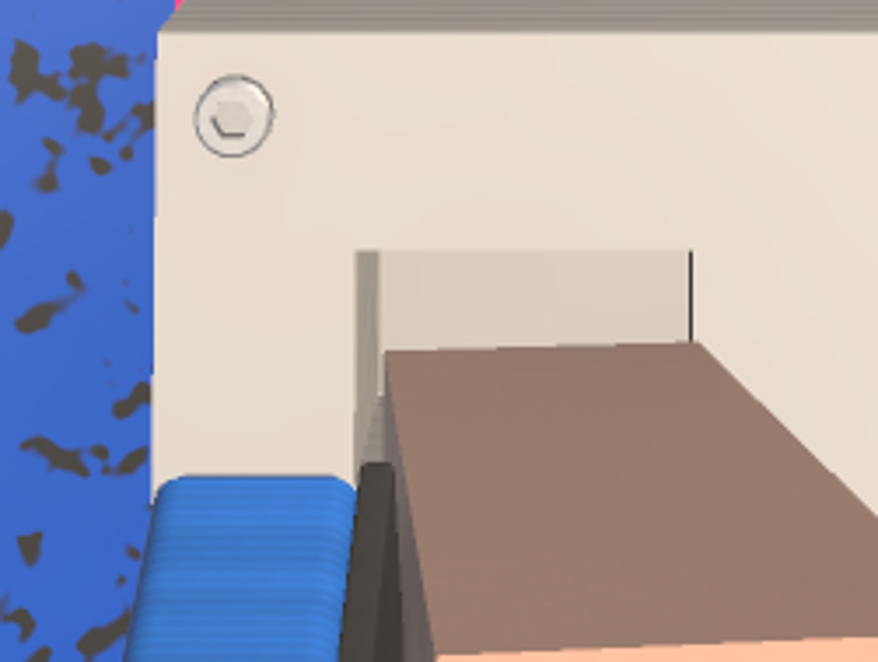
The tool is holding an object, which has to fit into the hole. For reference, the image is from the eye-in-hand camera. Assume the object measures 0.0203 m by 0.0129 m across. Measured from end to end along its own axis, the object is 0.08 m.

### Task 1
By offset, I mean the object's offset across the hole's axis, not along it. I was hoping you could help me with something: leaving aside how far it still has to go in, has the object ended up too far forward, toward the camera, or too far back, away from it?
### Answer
back

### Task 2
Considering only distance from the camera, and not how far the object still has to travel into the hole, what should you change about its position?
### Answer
Move it closer to the camera

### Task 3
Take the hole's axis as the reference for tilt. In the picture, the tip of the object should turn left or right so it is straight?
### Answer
right

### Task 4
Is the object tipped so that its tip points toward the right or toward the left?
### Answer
Its tip points toward the left.

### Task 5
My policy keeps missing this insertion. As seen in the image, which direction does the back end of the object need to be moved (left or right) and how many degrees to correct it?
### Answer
Left, 6 degrees

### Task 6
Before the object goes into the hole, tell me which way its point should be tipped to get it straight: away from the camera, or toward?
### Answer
Toward

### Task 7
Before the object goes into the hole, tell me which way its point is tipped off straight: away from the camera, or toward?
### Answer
Away

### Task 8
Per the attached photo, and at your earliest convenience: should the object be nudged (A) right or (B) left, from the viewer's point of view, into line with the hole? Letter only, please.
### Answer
B

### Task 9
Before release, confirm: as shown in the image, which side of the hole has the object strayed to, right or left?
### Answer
Right

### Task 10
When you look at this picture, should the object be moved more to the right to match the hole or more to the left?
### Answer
left
